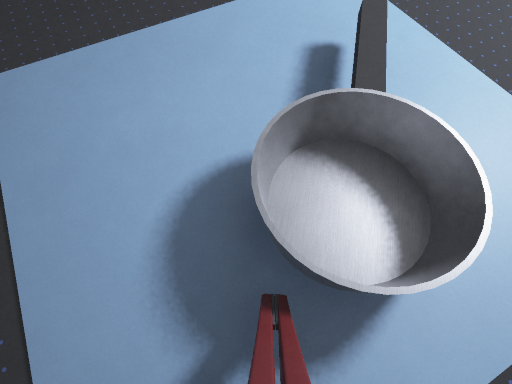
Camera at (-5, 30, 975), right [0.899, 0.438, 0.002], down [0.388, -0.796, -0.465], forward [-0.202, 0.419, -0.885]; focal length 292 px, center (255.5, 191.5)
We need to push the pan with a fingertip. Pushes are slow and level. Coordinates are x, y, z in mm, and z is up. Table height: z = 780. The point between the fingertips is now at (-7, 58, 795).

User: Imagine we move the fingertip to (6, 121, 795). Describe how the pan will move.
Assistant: It slides along with almost no turn.

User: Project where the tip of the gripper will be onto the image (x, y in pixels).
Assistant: (329, 215)

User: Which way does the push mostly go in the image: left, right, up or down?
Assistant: up

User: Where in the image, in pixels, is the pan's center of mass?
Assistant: (354, 182)

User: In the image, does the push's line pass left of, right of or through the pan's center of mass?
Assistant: Through it
